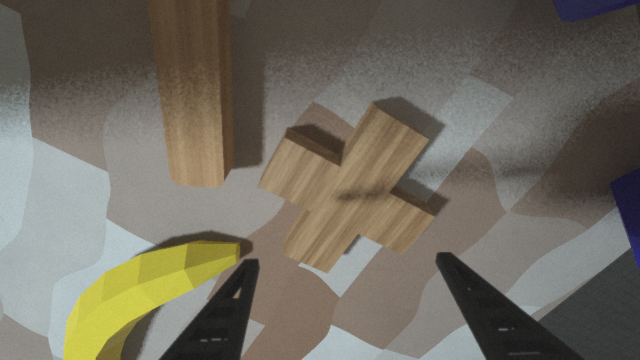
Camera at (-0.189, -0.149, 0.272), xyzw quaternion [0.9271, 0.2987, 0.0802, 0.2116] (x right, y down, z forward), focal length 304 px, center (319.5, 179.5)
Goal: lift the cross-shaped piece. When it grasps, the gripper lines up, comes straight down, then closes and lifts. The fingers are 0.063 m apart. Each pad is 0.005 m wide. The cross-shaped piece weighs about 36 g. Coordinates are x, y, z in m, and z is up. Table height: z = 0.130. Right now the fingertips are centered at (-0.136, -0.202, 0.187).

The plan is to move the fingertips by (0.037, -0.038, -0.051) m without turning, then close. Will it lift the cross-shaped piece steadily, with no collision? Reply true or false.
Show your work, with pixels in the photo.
Open fingertips: (293, 273) and (401, 270)
Their height above the table: 0.006 m
Way in: clear.
Between the pads: nothing. They close 0.005 m to the side of it.
Answer: false

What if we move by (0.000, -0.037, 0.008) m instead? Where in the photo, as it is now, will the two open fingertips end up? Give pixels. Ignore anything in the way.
(204, 341) and (372, 335)
